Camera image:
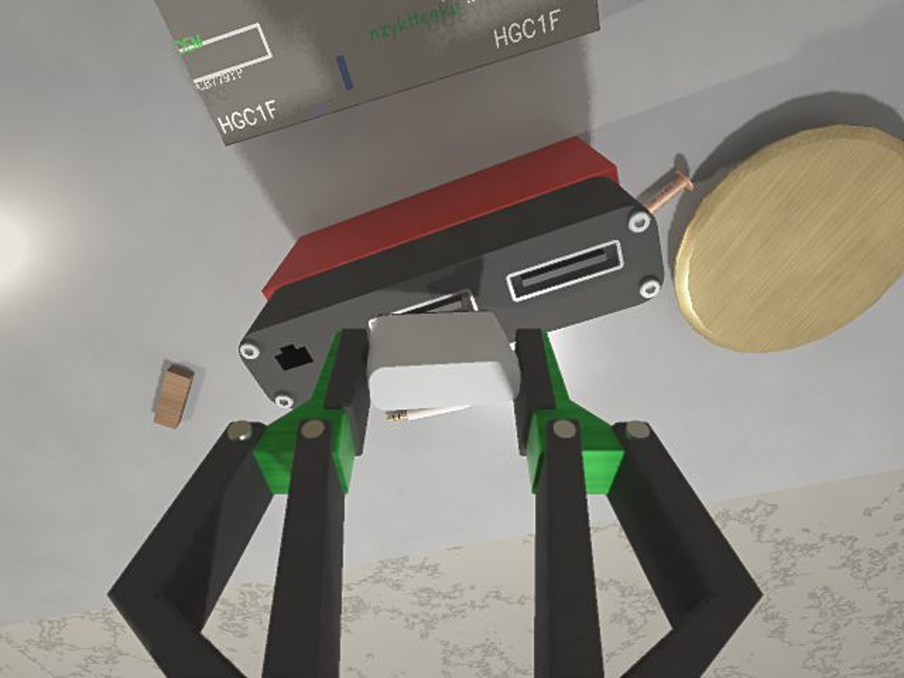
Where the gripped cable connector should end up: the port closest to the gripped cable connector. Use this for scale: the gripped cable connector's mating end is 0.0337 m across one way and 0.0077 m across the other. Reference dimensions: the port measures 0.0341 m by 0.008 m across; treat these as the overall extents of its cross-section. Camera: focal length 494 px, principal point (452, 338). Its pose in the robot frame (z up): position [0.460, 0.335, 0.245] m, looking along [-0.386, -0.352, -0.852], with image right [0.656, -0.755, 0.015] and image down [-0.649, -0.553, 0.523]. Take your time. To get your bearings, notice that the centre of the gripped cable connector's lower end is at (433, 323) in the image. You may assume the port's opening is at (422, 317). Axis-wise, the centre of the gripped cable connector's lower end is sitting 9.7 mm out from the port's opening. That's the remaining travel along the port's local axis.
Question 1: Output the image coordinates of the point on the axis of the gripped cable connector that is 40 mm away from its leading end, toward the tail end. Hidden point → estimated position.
(445, 383)
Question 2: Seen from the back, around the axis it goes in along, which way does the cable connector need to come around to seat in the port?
Counterclockwise
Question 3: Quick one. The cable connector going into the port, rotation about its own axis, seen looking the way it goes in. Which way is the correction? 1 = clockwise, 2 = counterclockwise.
2
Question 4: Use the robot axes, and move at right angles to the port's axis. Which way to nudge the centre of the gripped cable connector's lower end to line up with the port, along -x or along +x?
-x
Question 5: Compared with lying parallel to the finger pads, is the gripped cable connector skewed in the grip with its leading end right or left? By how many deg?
Left, 6°
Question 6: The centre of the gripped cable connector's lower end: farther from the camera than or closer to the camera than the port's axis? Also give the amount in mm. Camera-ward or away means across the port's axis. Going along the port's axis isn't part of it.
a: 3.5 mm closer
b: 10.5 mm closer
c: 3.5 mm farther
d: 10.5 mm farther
a
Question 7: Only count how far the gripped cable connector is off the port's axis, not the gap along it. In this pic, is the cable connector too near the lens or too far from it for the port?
Too near
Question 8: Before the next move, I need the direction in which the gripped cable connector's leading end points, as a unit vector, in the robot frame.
[-0.17, -0.03, -0.98]
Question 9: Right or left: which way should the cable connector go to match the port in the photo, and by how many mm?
Left, 3.5 mm
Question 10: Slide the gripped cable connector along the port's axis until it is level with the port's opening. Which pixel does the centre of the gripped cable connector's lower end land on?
(434, 308)
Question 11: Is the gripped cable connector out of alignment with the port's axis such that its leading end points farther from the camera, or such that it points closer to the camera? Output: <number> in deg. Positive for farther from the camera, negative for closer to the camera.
9
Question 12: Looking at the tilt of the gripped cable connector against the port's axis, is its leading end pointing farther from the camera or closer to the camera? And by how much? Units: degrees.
Farther, 9°
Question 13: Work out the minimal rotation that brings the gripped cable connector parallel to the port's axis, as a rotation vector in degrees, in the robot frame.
[2, -10, 0]
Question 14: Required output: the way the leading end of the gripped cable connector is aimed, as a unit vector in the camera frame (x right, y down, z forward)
[-0.11, -0.39, 0.92]
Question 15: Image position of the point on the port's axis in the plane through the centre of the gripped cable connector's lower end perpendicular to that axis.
(421, 332)
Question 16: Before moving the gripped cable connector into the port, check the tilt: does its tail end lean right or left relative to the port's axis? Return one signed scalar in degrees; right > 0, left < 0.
5
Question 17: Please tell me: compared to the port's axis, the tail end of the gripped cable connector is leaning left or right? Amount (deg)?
Right, 5°
